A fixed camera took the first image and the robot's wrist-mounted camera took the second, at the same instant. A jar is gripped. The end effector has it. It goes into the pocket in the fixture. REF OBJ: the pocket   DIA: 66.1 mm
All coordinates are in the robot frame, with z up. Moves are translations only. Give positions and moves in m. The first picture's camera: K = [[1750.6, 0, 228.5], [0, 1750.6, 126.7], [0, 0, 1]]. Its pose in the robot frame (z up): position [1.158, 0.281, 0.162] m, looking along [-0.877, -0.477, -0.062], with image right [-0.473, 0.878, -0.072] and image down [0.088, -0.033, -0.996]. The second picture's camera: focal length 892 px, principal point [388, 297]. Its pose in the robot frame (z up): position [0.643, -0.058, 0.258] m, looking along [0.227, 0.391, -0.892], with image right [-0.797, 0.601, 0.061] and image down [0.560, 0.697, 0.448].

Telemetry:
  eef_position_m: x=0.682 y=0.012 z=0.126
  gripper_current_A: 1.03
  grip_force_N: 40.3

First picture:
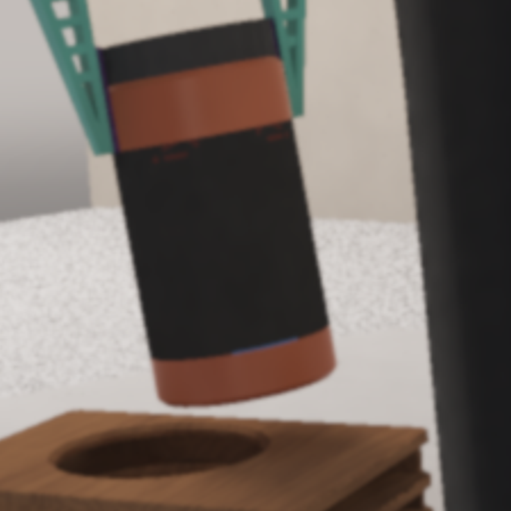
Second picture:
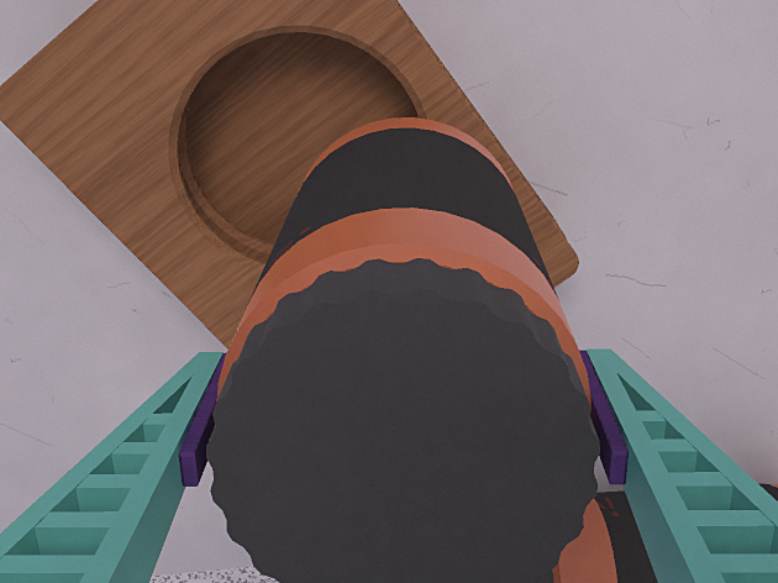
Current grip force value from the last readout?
40.3 N
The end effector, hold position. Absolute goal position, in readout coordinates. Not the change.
x=0.682 y=0.012 z=0.126
